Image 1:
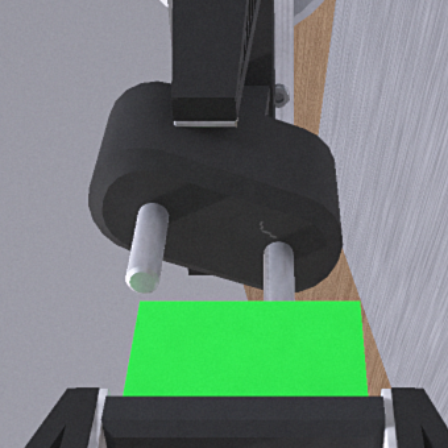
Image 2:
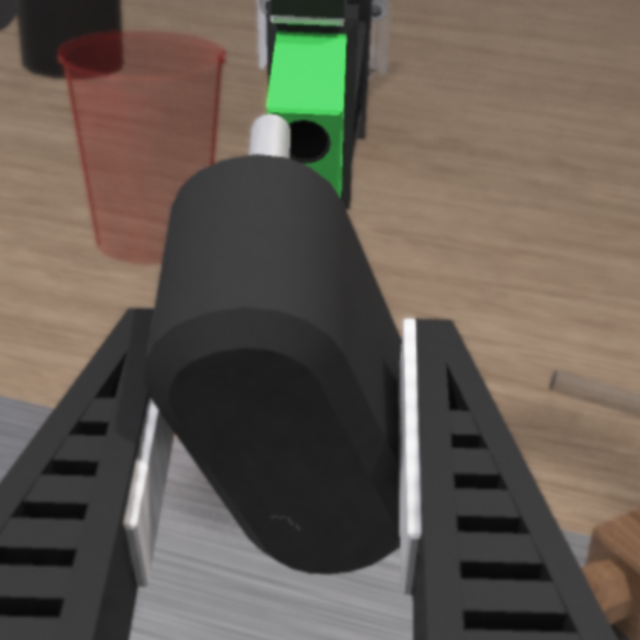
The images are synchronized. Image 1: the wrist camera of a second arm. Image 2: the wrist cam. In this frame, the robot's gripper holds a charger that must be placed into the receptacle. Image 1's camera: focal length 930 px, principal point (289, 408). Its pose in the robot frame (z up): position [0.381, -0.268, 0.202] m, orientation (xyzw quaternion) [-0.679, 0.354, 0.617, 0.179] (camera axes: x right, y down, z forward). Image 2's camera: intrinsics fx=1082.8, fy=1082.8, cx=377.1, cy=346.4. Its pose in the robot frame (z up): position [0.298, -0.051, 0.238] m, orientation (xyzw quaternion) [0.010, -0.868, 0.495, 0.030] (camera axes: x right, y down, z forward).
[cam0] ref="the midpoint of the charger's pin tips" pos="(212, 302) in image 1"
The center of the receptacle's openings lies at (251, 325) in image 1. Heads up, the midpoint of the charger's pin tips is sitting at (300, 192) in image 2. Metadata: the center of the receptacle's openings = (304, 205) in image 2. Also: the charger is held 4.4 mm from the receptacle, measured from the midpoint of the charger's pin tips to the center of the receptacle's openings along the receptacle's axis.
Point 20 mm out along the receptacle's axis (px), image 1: (255, 235)
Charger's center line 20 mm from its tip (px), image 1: (218, 221)
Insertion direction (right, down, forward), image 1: [0.00, 0.71, -0.70]
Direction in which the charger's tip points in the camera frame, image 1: [0.01, 0.69, -0.73]
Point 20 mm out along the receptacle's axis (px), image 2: (295, 316)
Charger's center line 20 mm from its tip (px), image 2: (296, 307)
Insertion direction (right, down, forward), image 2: [0.00, -0.71, 0.70]
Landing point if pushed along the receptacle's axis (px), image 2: (302, 170)
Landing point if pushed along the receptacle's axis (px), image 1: (210, 324)

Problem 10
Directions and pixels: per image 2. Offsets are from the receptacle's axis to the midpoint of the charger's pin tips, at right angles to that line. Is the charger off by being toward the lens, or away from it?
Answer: Toward the lens, 5 mm.

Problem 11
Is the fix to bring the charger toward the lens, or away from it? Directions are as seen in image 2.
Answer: Away from the lens, 5 mm.

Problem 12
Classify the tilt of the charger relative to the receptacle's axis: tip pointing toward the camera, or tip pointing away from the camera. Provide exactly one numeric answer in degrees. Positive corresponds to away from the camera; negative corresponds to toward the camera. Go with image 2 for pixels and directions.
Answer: 1

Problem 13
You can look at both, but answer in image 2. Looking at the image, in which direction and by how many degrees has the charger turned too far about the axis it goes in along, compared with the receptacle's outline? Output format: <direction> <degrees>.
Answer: counterclockwise 20

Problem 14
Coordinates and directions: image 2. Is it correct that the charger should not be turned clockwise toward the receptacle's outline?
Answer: No

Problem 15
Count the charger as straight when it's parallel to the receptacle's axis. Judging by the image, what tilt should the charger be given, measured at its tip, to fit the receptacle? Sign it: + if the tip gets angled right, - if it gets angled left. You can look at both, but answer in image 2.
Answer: 2°

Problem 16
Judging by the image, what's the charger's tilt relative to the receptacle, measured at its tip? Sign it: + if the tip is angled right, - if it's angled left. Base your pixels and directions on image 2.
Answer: -2°

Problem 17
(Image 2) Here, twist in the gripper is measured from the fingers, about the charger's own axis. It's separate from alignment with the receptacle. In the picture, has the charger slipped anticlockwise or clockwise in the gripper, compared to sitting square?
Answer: anticlockwise

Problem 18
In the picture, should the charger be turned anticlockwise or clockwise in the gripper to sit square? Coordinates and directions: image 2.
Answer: clockwise
